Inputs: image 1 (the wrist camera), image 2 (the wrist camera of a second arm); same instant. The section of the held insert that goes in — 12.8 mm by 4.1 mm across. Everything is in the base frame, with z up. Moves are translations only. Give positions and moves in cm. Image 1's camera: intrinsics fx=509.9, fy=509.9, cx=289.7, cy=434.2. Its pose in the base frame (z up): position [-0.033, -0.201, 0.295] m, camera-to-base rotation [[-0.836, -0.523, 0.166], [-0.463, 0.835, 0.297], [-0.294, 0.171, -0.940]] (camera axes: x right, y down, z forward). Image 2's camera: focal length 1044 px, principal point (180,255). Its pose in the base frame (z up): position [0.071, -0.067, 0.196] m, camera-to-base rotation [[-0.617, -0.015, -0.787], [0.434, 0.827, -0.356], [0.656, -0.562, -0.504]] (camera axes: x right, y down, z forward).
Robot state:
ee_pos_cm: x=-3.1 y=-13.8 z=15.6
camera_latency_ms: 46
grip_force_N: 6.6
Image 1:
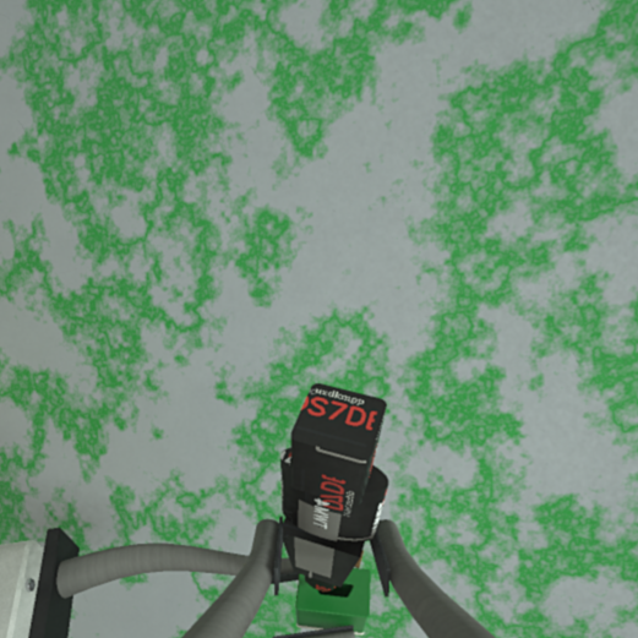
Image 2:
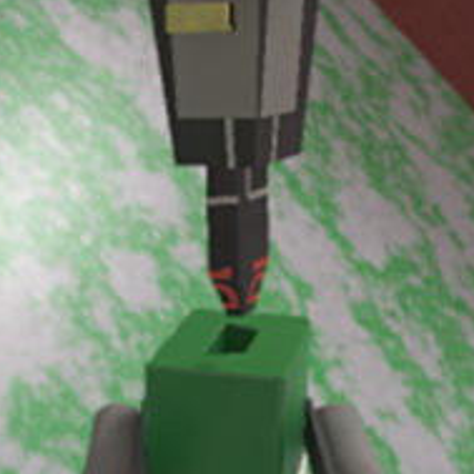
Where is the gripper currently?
x=-3.1 y=-13.8 z=15.6
